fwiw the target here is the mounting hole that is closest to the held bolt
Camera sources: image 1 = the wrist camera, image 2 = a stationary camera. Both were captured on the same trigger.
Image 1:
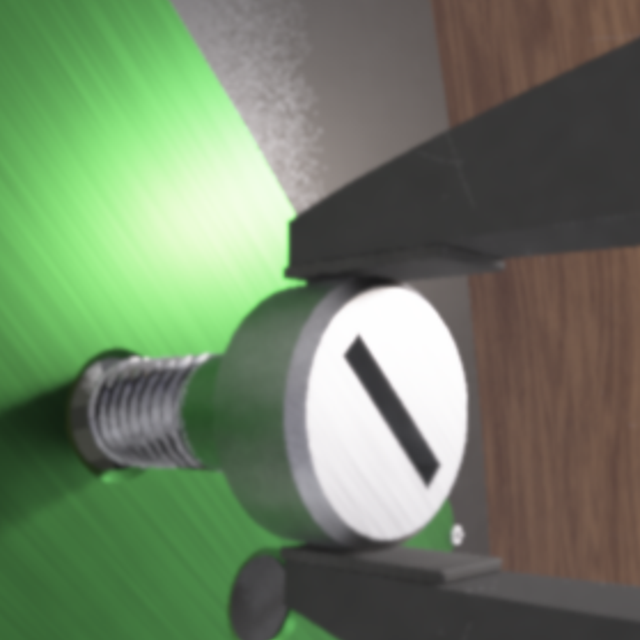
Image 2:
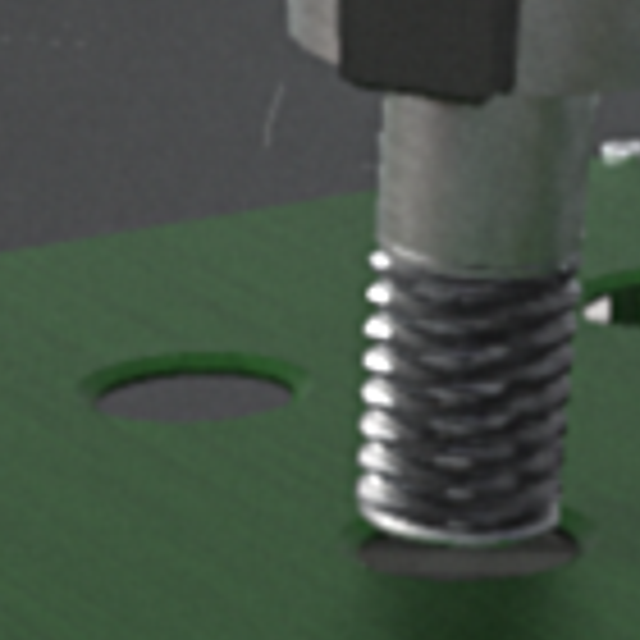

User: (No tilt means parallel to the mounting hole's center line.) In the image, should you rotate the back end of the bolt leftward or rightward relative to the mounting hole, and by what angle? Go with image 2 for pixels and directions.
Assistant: Leftward, 6°

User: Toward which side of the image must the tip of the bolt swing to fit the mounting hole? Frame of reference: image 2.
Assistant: Right

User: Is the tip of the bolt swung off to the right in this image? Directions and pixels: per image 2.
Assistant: No.

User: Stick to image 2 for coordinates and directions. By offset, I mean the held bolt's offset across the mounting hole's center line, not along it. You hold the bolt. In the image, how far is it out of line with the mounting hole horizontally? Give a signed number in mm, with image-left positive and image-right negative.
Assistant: +0.8 mm

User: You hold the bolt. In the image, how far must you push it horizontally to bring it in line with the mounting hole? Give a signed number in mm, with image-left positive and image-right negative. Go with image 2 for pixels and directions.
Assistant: -0.8 mm

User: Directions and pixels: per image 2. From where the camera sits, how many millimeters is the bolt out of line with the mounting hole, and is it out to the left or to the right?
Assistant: 0.8 mm, to the left

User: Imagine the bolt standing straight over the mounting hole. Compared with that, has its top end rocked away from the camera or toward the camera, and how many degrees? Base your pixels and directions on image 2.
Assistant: Toward the camera, 2 degrees.

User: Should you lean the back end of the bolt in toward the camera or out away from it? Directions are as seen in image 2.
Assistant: away
